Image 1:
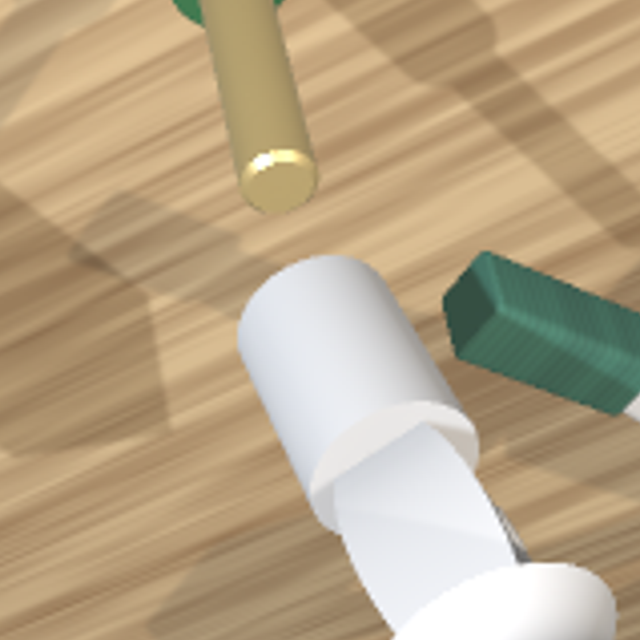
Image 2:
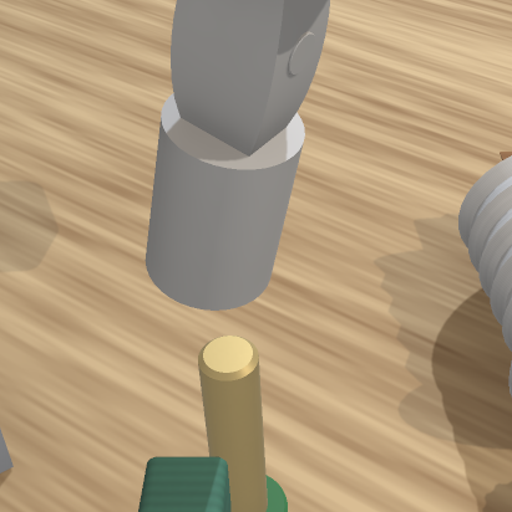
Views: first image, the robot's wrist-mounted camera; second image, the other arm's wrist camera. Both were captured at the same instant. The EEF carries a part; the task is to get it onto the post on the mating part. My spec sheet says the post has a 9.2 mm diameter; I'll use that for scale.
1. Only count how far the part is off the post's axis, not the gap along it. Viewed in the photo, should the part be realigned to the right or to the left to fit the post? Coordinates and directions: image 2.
Right
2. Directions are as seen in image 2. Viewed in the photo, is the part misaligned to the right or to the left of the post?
Left
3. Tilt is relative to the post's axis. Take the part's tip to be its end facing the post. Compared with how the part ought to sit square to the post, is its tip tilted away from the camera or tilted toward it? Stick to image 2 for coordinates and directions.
Away from the camera
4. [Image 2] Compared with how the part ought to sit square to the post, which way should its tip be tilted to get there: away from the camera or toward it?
Toward it
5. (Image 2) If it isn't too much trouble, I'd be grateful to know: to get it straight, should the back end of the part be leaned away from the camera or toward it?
Away
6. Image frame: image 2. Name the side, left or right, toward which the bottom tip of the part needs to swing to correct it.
right
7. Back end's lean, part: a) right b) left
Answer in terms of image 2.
a
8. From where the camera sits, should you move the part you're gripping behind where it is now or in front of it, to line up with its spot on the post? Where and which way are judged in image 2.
Behind
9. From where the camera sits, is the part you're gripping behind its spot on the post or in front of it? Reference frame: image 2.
In front
